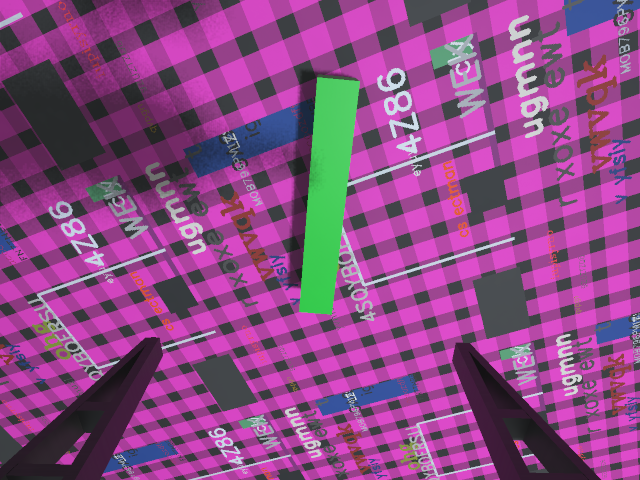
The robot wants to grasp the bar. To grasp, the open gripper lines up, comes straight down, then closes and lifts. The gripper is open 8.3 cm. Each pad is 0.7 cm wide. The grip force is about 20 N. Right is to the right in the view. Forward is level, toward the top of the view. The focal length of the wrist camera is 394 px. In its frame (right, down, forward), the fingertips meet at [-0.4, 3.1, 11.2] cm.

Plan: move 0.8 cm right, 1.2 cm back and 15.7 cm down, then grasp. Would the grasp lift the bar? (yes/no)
yes

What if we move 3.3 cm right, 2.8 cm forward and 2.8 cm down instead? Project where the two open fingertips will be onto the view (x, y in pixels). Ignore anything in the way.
[282, 216] and [543, 221]

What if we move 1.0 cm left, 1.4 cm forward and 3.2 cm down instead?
[158, 250] and [401, 254]

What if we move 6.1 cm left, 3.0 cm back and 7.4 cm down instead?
[102, 293] and [273, 296]

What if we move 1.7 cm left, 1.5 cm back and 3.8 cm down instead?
[160, 311] and [374, 315]

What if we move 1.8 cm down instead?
[182, 308] and [436, 313]

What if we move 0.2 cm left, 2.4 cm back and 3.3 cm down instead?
[199, 337] and [415, 341]
